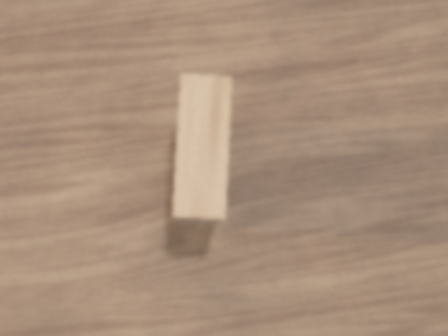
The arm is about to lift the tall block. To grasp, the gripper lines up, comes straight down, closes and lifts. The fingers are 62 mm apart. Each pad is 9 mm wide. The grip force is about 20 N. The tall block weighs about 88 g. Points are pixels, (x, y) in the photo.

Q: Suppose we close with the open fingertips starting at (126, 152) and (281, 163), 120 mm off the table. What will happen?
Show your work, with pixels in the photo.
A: Way in: clear.
The fingers overlap it by 4 mm from their tips.
Width at the pads: 20 mm
Once gripped, the pads press on it head-on.
Weight: about 88 g
Center of mass: (200, 160), 5 mm horizontally from the middle of where it's gripped
The pads can hold that.
Answer: It's held firmly, and lifts cleanly.
